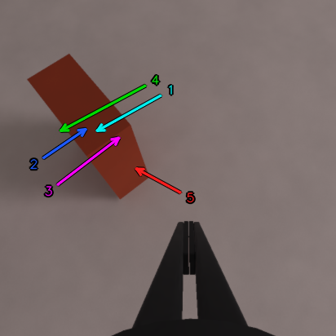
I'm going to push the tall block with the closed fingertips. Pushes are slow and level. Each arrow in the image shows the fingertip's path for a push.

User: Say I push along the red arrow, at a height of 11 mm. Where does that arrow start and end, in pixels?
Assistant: From [180, 192] to [136, 168]

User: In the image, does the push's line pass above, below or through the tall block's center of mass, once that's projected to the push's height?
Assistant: Through it

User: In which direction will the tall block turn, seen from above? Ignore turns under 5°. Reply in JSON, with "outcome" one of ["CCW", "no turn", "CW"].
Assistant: {"outcome": "no turn"}
